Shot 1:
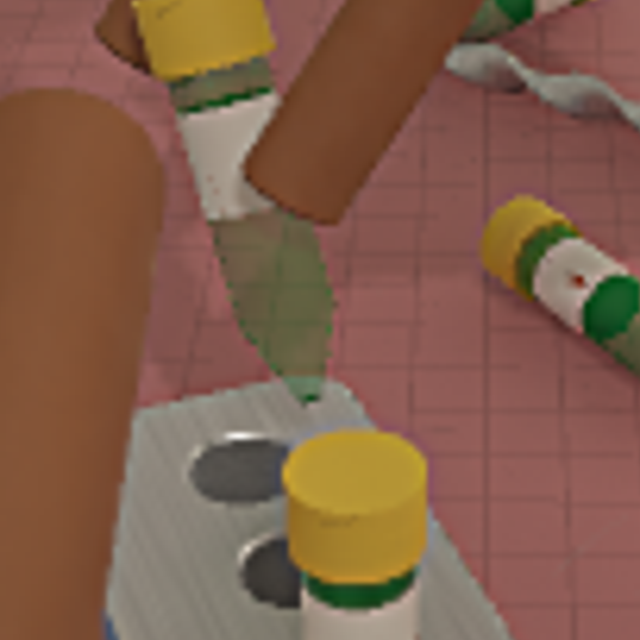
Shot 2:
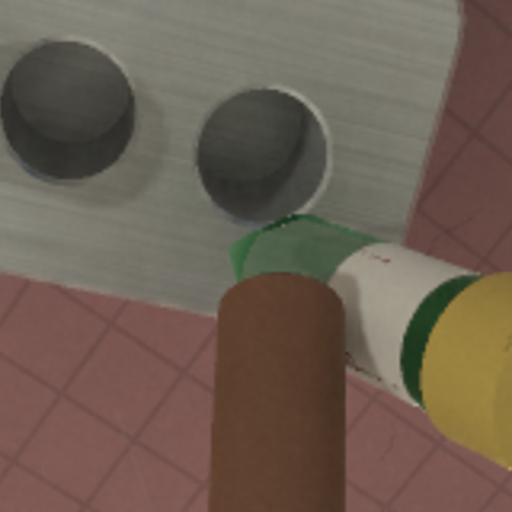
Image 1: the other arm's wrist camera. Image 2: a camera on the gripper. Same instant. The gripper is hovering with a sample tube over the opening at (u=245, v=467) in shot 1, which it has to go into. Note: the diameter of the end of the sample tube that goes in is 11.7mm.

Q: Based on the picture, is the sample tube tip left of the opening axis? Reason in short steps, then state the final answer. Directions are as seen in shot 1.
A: Leading end at (311, 399), opening at (245, 467)
Gap along the axis ≈ 8.6 mm
Pushed straight in, it lands at (313, 457)
Its miss has a component of 68.7 px right
Scale that way ≈ 8.3 px/mm
Offset = 68.7 / 8.3 = 8.3 mm
Answer: No

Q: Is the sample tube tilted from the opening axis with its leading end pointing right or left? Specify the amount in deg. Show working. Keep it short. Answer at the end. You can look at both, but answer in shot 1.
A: Leading end at (311, 399)
30 mm back along its center line: (241, 155)
If it were straight, that would be at (299, 176)
The difference has a component of 56.3 px left
At about 8.93 px/mm, that's 56.3 / 8.93 = 6.3 mm
Its tail end leans asin(6.3 / 30) = 12° that way, so its leading end points right
Answer: 12° right

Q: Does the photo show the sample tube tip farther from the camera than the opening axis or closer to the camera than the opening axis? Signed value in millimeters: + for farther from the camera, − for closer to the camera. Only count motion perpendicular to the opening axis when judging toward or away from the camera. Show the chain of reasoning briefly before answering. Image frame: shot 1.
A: Shot 1: leading end at (311, 399), opening at (245, 467)
Shot 2: leading end at (241, 252), opening at (262, 157)
Let g be the gap along the axis, d the offset away from shot 1's camera, and s the offset to the right in shot 1
s ≈ 8.3 mm
In shot 1 it looks 7.5 mm out along the axis: 0.8 g + 0.59 d - 0.01 s = 7.5
In shot 2 it looks 6.9 mm out along the axis: 0.21 g + 0.84 d + 0.49 s = 6.9
Solving: g = 8.6 mm, d = 1.2 mm
Answer: 1.2

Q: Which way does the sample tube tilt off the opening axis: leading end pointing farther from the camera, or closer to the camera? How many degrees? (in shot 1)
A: 21° closer

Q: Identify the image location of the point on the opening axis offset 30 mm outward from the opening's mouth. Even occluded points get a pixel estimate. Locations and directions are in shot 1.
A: (229, 252)

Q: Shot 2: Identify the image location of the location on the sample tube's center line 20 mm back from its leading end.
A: (349, 299)

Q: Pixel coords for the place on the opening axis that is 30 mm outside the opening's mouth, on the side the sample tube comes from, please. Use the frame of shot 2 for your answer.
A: (300, 224)

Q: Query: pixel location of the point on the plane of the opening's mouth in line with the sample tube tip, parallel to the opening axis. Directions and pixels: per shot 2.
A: (233, 232)

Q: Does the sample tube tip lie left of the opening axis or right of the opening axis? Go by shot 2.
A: Left

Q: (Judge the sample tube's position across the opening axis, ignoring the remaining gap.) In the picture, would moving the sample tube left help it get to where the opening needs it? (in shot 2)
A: No
